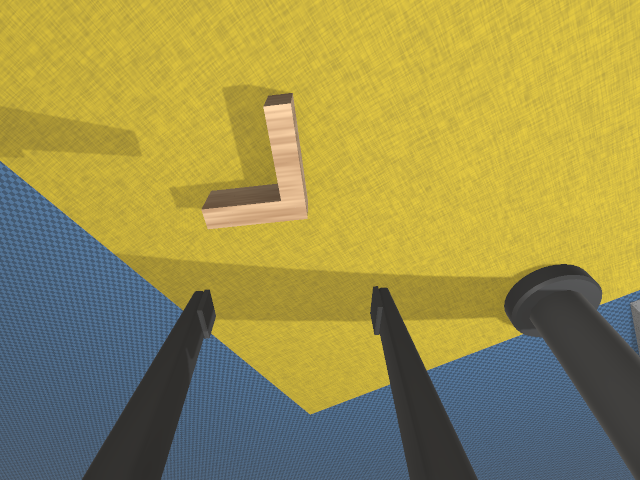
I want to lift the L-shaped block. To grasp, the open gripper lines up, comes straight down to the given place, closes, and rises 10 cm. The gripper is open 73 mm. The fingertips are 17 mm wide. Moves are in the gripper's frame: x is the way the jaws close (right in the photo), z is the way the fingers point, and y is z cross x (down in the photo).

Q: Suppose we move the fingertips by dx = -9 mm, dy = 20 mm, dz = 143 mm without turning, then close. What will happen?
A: A finger hits the L-shaped block on the way in.
